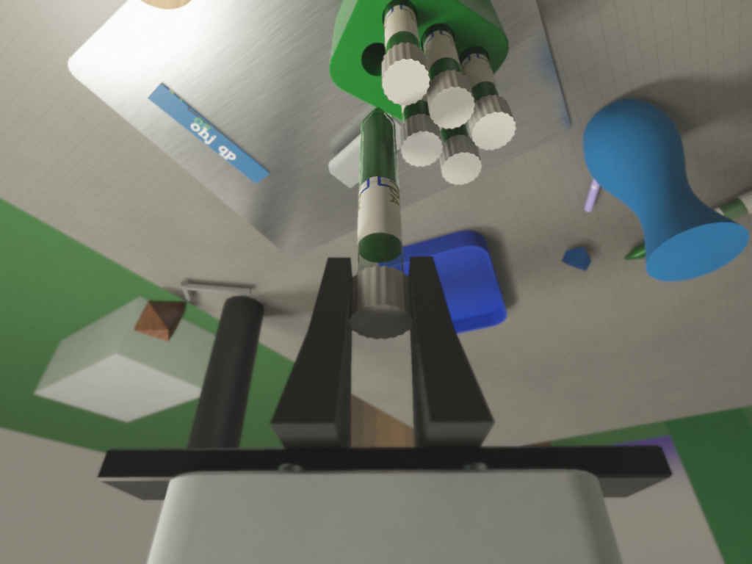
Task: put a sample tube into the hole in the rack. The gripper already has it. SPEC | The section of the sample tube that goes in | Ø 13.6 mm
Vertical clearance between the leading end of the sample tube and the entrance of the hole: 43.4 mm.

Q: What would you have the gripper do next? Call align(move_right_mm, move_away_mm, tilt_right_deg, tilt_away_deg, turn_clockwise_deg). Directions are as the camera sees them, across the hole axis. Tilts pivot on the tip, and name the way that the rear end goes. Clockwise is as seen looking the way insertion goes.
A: align(0.1, -0.8, 0, 0, 0)

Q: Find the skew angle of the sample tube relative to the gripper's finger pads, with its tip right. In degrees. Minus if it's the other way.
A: 0
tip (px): (378, 111)
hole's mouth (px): (377, 59)
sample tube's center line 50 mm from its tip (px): (379, 190)
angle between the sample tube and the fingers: 0 degrees
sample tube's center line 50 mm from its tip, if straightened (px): (378, 190)
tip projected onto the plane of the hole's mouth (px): (377, 61)
